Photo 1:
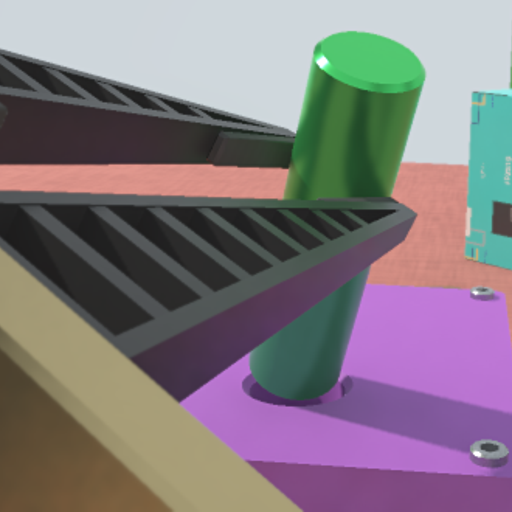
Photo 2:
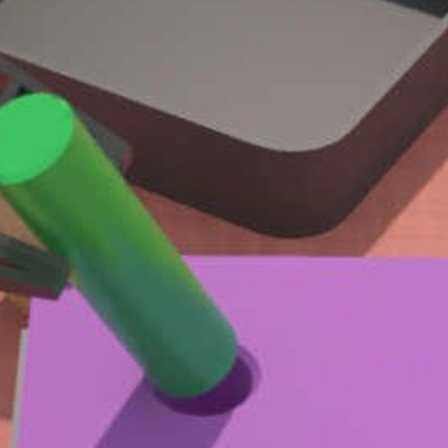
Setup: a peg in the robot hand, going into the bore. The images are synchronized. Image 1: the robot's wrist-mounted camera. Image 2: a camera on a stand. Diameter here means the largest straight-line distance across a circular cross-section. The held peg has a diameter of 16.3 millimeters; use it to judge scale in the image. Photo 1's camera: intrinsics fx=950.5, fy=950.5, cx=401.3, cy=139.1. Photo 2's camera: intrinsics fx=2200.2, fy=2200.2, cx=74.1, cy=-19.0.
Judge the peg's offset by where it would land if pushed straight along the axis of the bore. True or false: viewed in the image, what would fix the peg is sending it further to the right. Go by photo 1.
True

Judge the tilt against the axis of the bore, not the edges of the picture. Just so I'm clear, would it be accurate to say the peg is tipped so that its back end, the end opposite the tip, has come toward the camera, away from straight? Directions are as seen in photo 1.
Yes

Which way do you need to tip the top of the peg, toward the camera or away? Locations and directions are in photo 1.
away

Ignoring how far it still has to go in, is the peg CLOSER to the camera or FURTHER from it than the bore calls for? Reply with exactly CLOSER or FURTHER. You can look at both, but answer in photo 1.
CLOSER

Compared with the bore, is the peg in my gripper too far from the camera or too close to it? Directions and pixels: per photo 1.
It's too close to the camera.

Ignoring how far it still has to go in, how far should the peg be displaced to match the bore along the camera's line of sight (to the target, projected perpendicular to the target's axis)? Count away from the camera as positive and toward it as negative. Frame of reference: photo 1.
+1.1 mm

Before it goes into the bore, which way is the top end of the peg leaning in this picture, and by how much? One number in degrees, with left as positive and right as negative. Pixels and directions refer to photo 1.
-9°
